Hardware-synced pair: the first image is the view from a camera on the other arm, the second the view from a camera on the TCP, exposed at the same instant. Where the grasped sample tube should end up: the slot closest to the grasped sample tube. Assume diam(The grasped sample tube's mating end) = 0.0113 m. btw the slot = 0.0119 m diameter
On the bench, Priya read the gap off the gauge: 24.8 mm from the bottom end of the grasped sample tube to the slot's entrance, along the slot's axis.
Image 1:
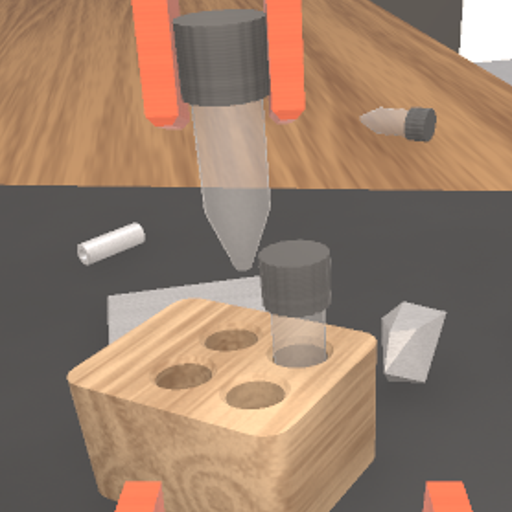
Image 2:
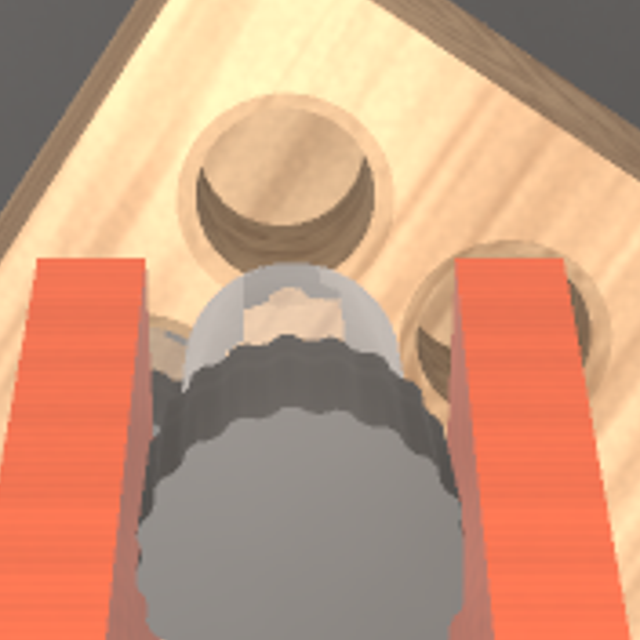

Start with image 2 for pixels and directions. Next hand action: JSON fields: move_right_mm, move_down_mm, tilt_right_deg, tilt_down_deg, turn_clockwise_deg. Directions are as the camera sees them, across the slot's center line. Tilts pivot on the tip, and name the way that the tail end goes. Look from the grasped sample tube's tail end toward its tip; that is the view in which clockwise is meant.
{"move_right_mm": 0.2, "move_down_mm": 0.0, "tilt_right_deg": 0, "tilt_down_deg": 0, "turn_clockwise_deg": 0}
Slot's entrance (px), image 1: (254, 390)
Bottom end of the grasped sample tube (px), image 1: (243, 267)
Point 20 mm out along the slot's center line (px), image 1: (244, 293)
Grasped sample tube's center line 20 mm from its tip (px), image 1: (231, 145)
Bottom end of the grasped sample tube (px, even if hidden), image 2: (289, 311)
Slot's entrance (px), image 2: (285, 201)
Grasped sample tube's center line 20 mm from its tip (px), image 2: (295, 429)
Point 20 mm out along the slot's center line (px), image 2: (292, 287)
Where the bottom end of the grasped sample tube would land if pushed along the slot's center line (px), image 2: (282, 201)
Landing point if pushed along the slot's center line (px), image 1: (255, 390)
